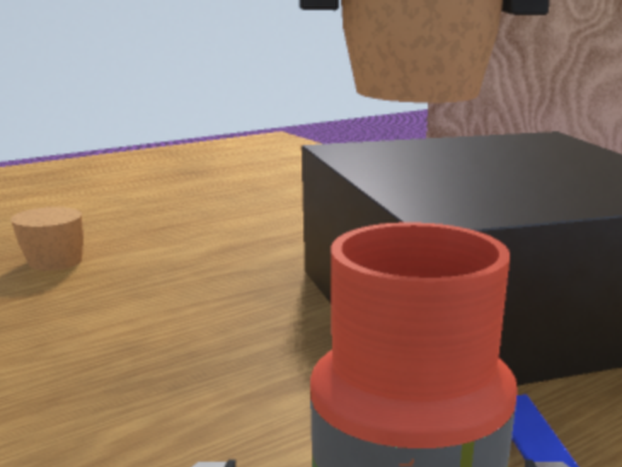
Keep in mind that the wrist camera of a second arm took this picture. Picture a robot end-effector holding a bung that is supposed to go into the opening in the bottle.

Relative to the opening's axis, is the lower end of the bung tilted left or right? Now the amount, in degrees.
0°
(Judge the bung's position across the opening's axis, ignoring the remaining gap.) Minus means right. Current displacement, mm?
2.2 mm
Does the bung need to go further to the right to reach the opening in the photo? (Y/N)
Y
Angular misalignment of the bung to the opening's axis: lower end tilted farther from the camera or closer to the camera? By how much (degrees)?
0°
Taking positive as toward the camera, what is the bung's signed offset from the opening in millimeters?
-25.5 mm
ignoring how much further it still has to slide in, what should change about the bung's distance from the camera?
make it closer
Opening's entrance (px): (420, 249)
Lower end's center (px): (417, 92)
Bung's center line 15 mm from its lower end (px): (420, 15)
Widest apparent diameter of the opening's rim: 157 px
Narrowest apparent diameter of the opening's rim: 52 px
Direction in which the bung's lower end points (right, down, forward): [-0.02, 0.86, 0.50]
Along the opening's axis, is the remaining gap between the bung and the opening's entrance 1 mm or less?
No
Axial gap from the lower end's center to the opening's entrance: 26.4 mm
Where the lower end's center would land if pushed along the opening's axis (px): (411, 213)
